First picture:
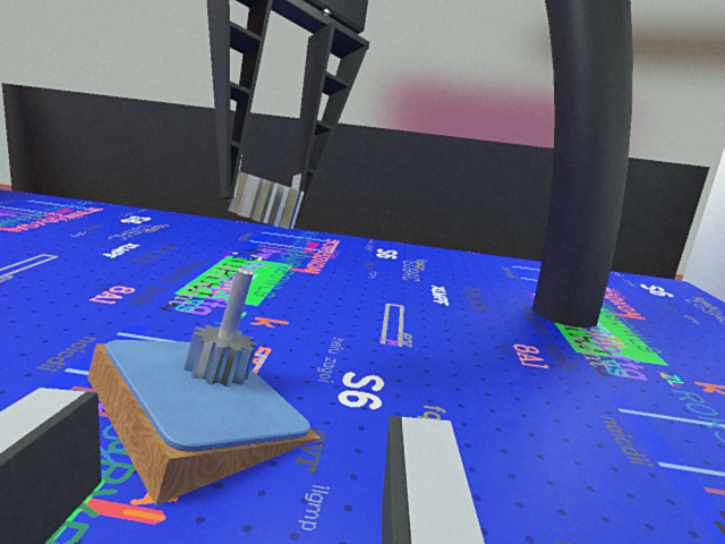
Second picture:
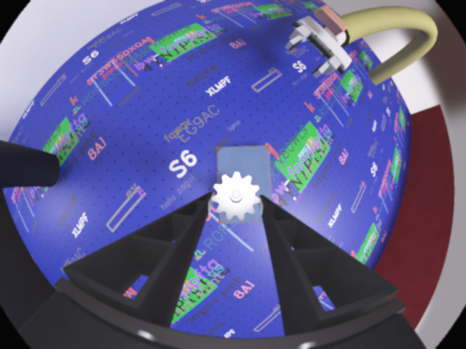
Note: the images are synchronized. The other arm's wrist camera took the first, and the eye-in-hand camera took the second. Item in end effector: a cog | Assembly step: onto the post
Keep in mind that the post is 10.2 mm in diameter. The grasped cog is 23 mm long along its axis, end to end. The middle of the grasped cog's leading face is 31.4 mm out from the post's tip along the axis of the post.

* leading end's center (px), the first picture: (260, 219)
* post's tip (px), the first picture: (245, 270)
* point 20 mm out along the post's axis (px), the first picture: (255, 237)
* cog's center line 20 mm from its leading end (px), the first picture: (270, 186)
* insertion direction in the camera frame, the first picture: [-0.30, 0.95, 0.11]
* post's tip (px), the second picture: (236, 194)
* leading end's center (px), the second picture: (236, 195)
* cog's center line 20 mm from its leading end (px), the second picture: (236, 196)
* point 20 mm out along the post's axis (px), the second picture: (236, 194)
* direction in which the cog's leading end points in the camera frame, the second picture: [0.02, 0.08, 1.00]
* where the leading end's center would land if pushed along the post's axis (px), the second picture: (236, 194)
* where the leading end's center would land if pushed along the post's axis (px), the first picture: (246, 270)

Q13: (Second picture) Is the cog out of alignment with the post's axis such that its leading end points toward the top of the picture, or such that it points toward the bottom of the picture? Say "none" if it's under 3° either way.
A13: none

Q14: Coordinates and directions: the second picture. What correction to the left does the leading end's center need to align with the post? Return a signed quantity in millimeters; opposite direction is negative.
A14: 0
